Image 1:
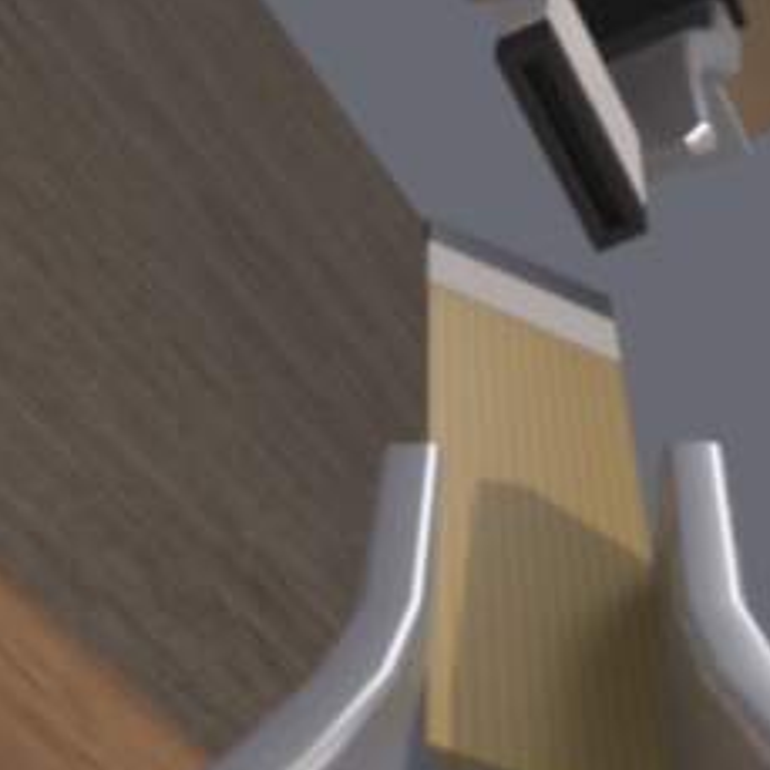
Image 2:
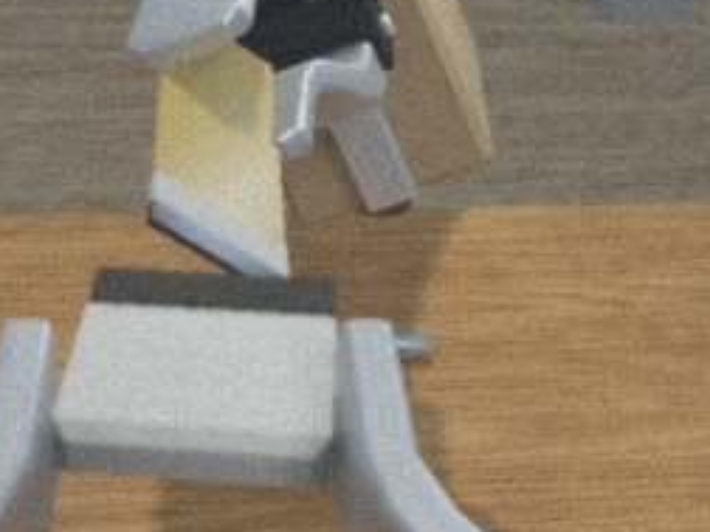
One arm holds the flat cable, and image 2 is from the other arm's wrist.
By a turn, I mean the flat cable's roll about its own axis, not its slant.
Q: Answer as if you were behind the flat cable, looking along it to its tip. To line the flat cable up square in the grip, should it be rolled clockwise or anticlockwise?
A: anticlockwise
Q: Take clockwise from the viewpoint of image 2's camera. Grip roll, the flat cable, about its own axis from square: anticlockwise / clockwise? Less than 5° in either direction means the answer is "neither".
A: anticlockwise
